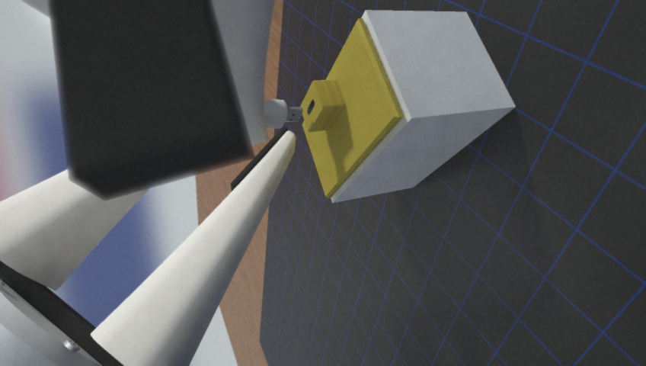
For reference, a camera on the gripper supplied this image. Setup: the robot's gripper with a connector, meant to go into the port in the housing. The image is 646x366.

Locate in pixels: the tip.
[299, 114]
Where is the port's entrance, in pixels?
[310, 107]
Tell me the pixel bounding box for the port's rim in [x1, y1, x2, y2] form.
[307, 99, 314, 115]
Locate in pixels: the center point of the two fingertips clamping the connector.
[241, 119]
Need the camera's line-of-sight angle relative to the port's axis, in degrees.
66 degrees
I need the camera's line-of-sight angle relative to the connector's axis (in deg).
70 degrees
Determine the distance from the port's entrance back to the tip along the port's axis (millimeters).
3.6 mm
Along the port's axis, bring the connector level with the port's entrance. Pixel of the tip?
[308, 113]
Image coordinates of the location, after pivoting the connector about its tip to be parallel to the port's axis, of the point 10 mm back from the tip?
[275, 116]
